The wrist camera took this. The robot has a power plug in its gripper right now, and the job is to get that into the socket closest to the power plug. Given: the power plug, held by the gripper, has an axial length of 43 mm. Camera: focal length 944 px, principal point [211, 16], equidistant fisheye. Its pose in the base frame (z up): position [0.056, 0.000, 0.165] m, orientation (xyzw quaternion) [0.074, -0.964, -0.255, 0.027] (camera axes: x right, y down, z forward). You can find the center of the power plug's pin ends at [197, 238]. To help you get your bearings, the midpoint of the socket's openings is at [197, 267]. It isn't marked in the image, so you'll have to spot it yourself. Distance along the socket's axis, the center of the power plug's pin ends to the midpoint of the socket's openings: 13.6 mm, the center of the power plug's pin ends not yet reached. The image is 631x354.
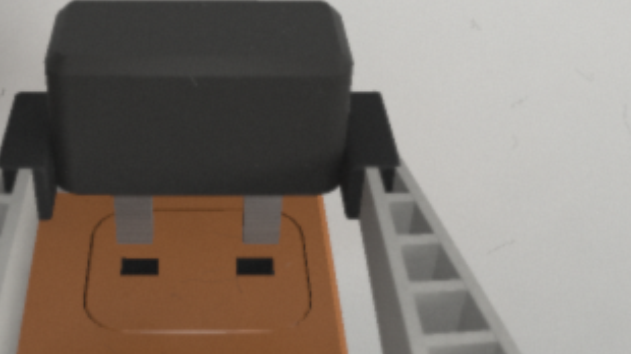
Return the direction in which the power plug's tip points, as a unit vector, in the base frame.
[-0.14, 0.99, 0.00]
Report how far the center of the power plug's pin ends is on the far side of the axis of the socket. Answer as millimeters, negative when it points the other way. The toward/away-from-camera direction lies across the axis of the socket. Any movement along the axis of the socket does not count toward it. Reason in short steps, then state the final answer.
Tip at [197, 238], socket at [197, 267]
Gap along the axis ≈ 13.6 mm
Pushed straight in, it lands at [198, 291]
Its miss has a component of 24.5 px towards the camera
Scale that way ≈ 3.75 px/mm
Offset = 24.5 / 3.75 = 6.5 mm
Answer: -6.5
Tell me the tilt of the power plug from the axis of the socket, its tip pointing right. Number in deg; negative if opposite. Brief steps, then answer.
Tip at [197, 238]
30 mm back along its center line: [198, 99]
If it were straight, that would be at [197, 99]
The difference has a component of 1.4 px right
At about 6.34 px/mm, that's 1.4 / 6.34 = 0.2 mm
Its rear end leans asin(0.2 / 30) = 0° that way
Answer: 0
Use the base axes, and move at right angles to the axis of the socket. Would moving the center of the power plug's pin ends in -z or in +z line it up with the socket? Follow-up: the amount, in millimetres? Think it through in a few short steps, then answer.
Move right ≈ -0.1 mm, along [-0.99, -0.15, 0.00]
Move away from the camera ≈ 6.5 mm, along [0.00, 0.00, -1.00]
z: -0.1 × 0.0 + 6.5 × -1.0 = -6.5 mm
Answer: 6.5 mm -z
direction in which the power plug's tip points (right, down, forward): [-0.01, 0.87, 0.49]
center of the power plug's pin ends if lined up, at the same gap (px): [197, 214]
